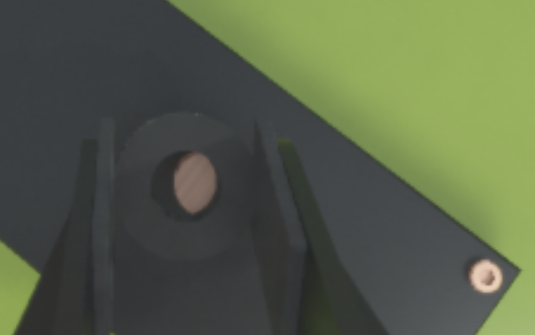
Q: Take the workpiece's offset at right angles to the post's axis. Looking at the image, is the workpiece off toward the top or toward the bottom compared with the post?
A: It's off toward the top of the image.

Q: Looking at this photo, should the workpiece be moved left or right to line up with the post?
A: It should be moved right.
